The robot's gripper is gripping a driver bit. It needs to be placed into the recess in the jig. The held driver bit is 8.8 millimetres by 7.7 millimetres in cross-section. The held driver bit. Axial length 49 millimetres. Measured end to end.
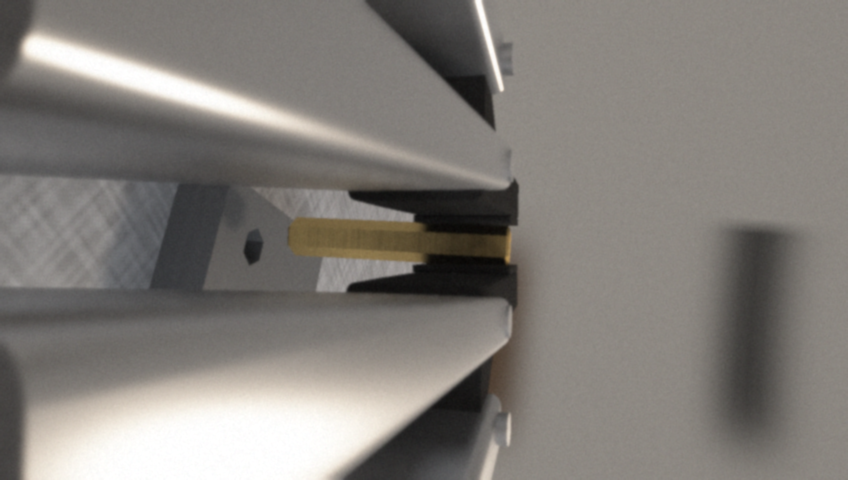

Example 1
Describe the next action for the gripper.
Tilt the driver bit's back end 3° toward the bottom of the picture, pivoting on its tip. Roll it 15° clockwise, as seen from its back end. Move the driver bit 3.5 mm toward the bottom of the picture and 0.8 mm toward the viewer. Then guide it straight in.
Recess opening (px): [253, 246]
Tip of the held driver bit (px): [294, 236]
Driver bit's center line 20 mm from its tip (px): [377, 240]
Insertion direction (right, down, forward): [-0.97, -0.10, 0.22]
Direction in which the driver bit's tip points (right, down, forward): [-0.98, -0.05, 0.20]
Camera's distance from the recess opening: 13.7 cm
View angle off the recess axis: 61°
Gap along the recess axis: 9.3 mm
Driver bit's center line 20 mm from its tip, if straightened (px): [376, 244]
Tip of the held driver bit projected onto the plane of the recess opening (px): [257, 232]
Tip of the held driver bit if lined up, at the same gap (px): [290, 250]
